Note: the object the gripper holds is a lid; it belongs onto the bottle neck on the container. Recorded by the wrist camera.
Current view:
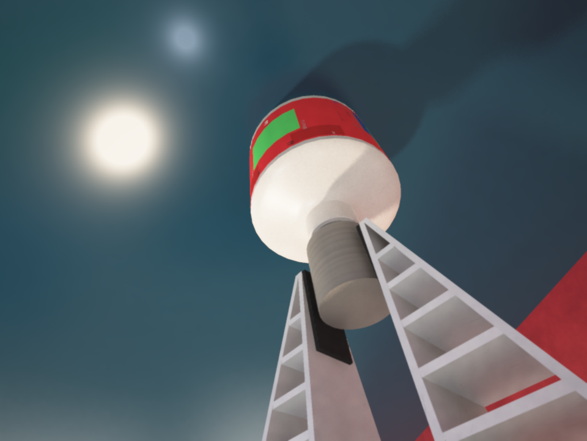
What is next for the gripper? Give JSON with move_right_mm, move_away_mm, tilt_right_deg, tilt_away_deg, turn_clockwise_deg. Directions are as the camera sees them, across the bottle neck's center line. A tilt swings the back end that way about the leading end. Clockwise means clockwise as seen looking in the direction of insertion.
{"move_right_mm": -0.2, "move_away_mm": 0.1, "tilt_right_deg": 0, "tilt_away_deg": 0, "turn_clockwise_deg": 0}
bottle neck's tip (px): (336, 238)
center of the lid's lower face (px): (339, 246)
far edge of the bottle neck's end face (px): (342, 256)
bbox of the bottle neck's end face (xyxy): [310, 217, 362, 257]
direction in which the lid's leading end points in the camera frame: [-0.11, -0.61, 0.78]
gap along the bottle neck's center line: 5.5 mm
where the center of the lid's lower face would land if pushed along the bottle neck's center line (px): (336, 238)
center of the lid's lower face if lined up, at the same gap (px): (339, 247)
